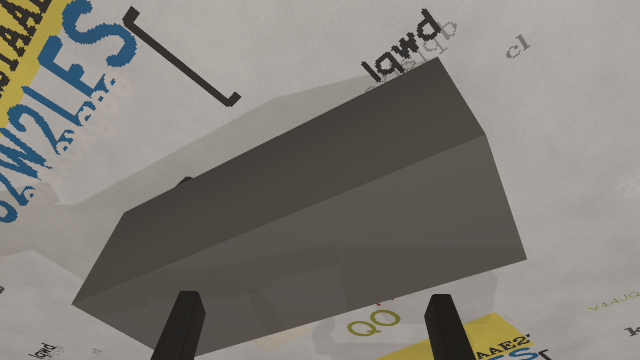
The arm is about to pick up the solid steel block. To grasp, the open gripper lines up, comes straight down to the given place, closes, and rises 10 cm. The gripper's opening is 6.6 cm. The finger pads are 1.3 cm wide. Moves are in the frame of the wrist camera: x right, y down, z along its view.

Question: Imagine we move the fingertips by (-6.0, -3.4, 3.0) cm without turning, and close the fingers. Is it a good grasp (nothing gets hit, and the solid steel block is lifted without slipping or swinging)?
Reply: No.

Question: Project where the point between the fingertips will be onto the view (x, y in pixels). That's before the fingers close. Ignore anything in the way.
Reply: (154, 187)

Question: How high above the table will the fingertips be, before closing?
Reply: 3.6 cm
